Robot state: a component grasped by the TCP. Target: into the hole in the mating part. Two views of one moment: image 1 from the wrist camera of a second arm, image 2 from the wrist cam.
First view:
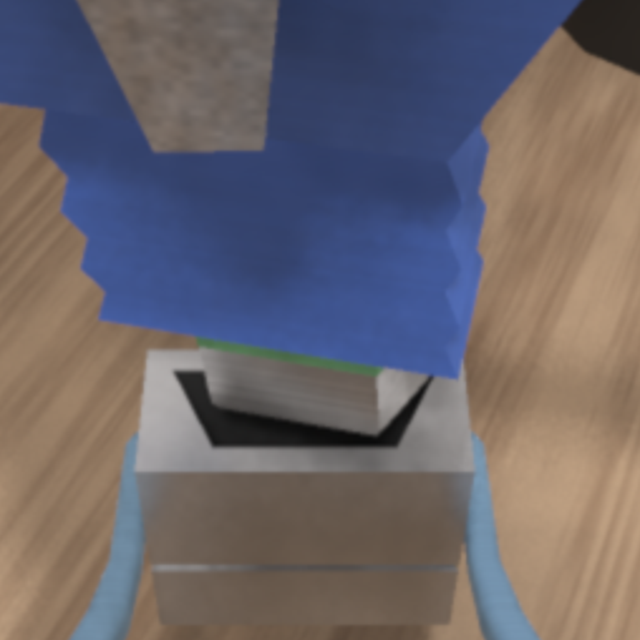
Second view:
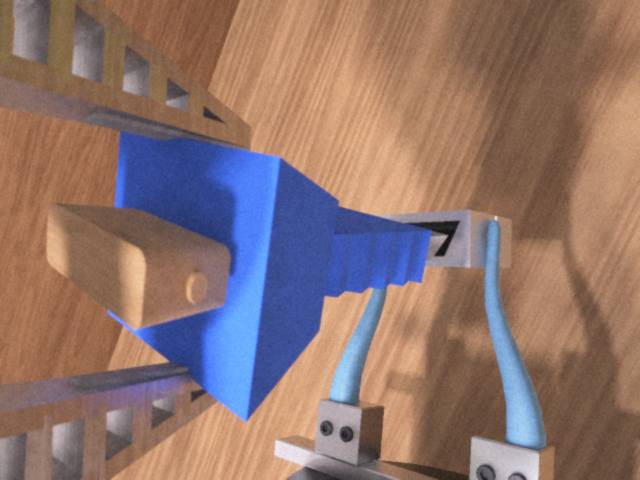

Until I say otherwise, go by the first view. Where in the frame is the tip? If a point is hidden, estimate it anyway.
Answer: (305, 390)

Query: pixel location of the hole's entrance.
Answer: (304, 408)

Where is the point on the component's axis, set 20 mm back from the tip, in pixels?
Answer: (288, 267)

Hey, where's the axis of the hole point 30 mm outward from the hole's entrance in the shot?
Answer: (304, 197)

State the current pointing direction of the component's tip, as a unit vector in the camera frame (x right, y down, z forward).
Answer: [0.08, 0.62, 0.78]

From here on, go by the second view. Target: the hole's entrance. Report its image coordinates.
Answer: (415, 239)

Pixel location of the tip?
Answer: (410, 238)

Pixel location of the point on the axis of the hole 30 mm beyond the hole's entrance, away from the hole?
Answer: (354, 233)

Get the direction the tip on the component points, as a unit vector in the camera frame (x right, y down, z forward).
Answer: [0.70, -0.04, 0.71]

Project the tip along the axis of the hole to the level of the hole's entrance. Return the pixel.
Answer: (415, 239)

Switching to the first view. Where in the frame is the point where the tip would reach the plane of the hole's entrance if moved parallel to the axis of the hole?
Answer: (305, 408)

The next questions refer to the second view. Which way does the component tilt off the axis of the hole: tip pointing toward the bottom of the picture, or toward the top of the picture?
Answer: up

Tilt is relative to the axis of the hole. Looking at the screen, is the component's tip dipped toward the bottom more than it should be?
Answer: No

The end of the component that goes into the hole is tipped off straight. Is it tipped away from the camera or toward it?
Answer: toward

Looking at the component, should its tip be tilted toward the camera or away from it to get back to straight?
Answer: away

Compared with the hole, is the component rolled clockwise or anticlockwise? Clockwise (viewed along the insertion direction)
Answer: clockwise

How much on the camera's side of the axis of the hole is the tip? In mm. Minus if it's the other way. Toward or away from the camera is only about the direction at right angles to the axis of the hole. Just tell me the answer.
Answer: 0

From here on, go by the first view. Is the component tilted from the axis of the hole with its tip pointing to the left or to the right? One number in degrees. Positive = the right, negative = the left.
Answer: 4
